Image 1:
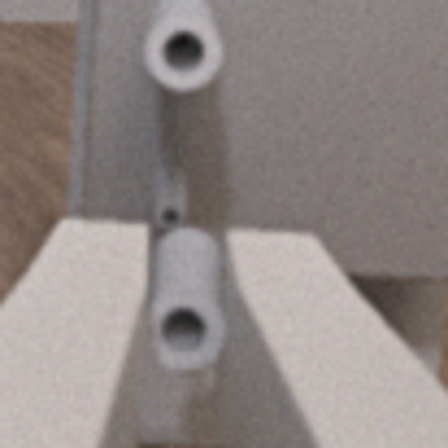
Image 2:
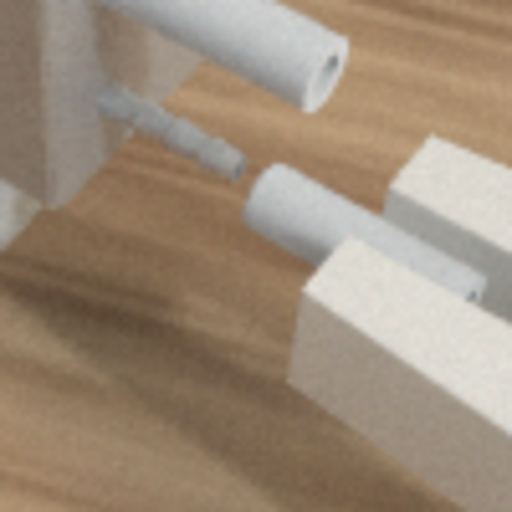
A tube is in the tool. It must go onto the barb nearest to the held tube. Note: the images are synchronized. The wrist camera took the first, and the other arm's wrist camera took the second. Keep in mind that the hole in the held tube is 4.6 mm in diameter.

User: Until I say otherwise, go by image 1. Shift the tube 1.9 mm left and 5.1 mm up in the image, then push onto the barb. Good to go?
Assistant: Yes. It's already straight, so go ahead.
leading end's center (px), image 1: [186, 262]
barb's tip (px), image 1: [170, 216]
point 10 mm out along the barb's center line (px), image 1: [170, 237]
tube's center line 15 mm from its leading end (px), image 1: [185, 295]
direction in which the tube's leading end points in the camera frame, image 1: [0.03, -0.19, 0.98]
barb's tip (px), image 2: [239, 169]
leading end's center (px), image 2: [262, 194]
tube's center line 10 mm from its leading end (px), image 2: [331, 233]
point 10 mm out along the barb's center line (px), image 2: [310, 209]
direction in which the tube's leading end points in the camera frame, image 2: [-0.78, -0.54, 0.32]
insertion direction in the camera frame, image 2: [-0.80, -0.53, 0.29]
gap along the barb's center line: 2.2 mm
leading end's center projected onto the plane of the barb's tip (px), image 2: [247, 186]
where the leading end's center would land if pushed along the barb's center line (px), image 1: [186, 257]
